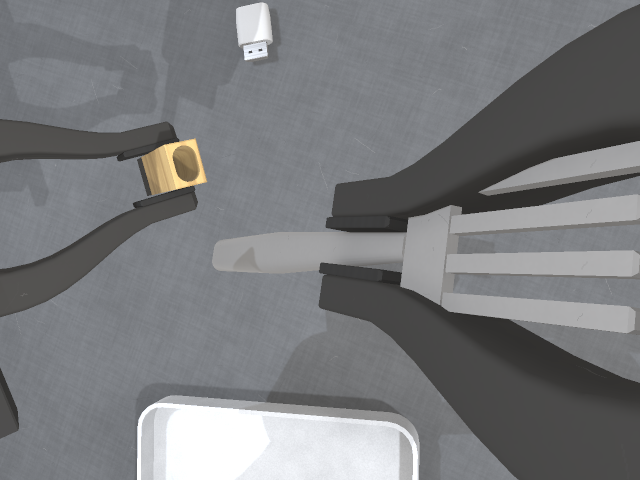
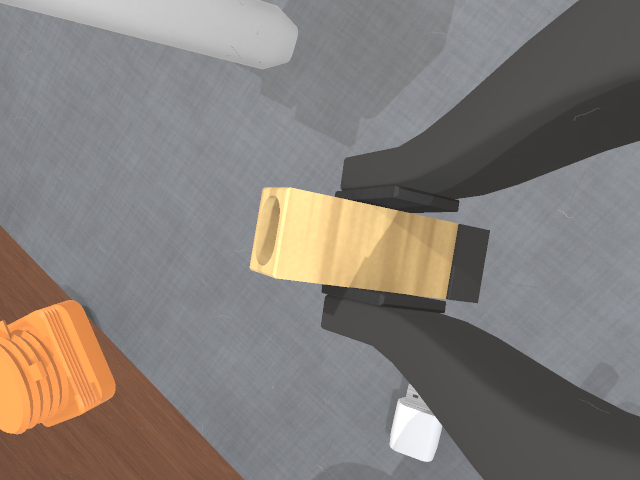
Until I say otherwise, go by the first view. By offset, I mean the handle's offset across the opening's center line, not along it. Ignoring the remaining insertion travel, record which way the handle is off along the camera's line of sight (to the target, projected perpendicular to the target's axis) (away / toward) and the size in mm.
Away, 7.7 mm
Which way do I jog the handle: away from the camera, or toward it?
toward
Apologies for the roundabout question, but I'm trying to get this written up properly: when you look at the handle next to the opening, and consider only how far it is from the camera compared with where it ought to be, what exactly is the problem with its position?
It's too far from the camera
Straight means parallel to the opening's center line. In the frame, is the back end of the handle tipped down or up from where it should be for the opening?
up
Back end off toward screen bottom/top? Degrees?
Toward screen top, 4°
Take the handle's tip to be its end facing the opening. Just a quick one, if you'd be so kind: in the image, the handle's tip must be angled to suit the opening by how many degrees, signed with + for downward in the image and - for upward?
-4°
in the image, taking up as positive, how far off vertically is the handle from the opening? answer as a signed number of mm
-30.7 mm
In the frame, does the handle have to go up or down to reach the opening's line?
It has to go up in the frame.
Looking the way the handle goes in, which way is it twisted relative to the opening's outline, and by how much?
Clockwise, 26°
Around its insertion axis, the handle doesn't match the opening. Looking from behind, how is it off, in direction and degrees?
Clockwise by 26°
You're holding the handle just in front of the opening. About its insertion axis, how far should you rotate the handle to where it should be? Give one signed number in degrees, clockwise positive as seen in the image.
-26°
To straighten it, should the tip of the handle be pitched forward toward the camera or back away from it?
The tip should be pitched forward toward the camera.
